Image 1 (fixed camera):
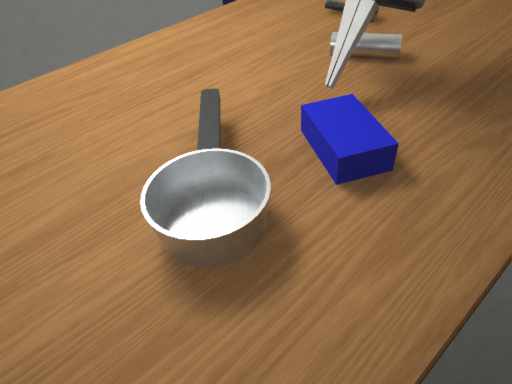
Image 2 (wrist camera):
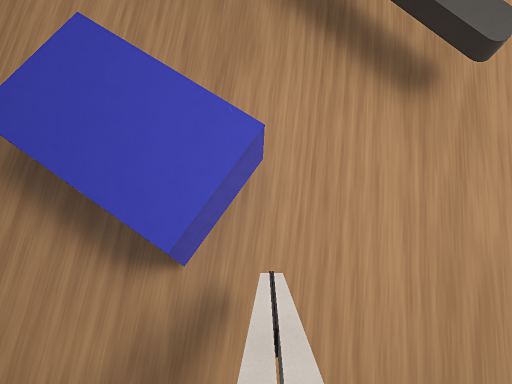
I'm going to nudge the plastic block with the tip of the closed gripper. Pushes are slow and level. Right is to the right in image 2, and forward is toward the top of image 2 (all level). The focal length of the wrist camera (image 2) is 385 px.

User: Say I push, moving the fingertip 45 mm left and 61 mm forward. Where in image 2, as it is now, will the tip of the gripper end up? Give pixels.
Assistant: (163, 138)

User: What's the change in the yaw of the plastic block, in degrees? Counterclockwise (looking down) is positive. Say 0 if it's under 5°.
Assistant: 9
